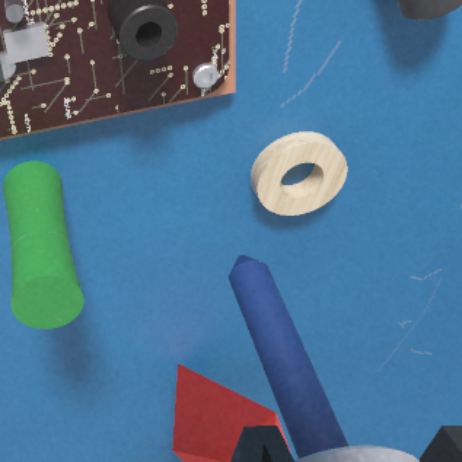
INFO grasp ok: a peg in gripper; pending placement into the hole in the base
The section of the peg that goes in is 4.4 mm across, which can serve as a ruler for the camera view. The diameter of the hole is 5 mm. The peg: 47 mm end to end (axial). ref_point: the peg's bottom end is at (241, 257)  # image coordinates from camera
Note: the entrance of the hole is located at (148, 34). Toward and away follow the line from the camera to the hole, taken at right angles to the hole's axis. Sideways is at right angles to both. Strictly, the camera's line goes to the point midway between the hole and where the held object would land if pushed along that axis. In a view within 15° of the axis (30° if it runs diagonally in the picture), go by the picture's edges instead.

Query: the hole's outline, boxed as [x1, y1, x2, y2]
[135, 21, 161, 46]

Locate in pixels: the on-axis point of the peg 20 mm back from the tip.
(305, 409)

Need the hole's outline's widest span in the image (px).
28 px

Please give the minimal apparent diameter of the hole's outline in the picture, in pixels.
23 px

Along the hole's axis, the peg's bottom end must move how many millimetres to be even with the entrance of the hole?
67.1 mm

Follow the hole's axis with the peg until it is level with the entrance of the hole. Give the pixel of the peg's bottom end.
(133, 34)

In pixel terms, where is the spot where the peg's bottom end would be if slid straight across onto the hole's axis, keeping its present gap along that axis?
(268, 257)

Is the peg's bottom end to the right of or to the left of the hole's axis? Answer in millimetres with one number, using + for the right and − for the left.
-2.6

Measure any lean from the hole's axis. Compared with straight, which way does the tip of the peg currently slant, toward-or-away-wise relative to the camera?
Toward the camera
